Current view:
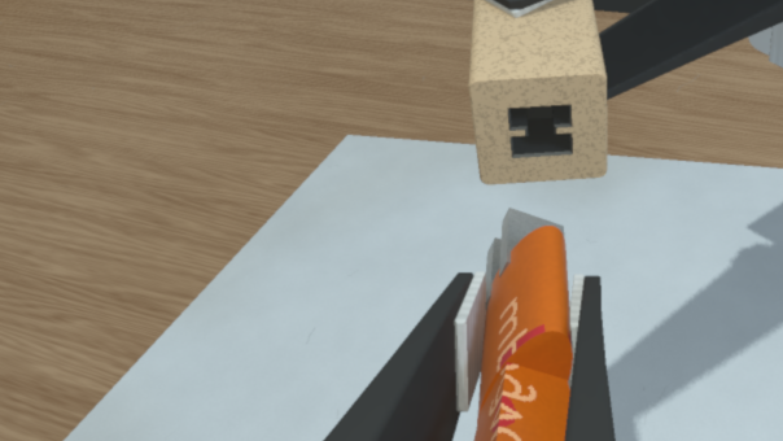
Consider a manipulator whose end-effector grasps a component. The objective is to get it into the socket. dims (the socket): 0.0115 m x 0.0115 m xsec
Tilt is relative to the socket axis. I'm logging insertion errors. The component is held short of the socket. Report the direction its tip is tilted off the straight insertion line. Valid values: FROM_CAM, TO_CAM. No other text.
FROM_CAM
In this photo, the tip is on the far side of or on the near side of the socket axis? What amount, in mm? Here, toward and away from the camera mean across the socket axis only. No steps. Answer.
1.8 mm to the far side
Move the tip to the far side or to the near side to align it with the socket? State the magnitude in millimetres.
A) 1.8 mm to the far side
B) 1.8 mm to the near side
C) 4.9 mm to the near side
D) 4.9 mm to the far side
B
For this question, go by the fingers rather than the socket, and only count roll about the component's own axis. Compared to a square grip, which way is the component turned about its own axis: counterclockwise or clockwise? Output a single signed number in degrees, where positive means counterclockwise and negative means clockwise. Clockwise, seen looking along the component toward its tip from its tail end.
-24
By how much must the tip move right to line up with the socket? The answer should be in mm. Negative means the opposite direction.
3.8
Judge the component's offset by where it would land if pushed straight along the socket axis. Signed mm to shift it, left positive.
-3.8 mm
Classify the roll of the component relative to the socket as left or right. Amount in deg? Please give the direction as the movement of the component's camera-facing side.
26° right
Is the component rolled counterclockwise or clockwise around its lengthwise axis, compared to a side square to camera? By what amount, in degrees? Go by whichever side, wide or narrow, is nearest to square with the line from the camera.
22° clockwise
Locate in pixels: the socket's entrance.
(541, 131)
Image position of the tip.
(525, 237)
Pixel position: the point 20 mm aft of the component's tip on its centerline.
(524, 314)
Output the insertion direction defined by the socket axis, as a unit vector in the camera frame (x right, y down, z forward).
[-0.07, -0.60, 0.80]
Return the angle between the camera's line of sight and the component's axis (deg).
35
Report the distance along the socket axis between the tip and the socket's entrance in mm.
28.0 mm
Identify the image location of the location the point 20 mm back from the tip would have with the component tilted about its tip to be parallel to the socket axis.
(528, 329)
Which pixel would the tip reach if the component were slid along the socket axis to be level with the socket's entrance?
(522, 139)
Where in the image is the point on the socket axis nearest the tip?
(547, 229)
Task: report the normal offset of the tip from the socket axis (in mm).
4.2
